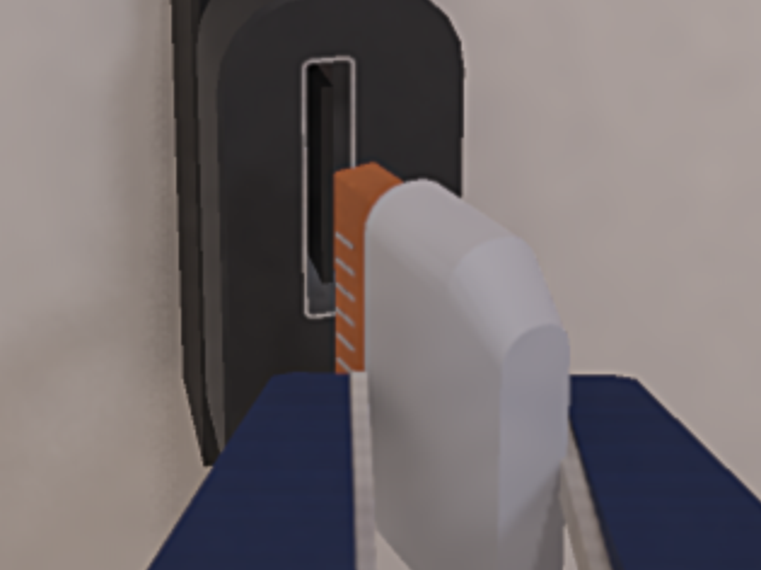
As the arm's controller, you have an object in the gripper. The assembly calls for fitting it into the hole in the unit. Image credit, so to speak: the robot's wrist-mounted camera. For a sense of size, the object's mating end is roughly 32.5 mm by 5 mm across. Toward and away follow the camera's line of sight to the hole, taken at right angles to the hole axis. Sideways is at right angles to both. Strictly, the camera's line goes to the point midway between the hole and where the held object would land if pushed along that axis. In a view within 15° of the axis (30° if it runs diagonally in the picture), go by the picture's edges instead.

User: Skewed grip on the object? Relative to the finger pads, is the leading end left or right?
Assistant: Left
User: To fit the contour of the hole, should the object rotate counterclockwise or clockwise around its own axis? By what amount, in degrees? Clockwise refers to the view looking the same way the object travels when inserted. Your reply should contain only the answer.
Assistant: 0°
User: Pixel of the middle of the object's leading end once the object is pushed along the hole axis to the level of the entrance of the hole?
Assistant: (303, 208)
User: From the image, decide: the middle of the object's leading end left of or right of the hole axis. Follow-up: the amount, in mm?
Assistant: Left, 3.8 mm
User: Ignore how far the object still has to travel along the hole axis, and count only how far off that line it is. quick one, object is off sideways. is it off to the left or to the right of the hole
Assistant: to the left
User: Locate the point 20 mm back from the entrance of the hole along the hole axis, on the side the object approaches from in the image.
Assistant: (374, 271)
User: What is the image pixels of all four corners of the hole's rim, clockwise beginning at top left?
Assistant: (305, 63), (351, 59), (351, 309), (307, 315)
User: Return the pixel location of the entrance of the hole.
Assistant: (329, 189)
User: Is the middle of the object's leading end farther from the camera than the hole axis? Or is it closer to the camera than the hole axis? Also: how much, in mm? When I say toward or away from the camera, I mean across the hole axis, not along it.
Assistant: Farther, 0.6 mm
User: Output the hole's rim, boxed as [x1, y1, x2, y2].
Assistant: [305, 59, 351, 315]
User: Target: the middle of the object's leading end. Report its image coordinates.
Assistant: (355, 312)
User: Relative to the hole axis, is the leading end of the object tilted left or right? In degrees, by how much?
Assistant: Left, 14°
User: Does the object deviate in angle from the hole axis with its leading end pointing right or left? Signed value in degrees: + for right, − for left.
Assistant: -14
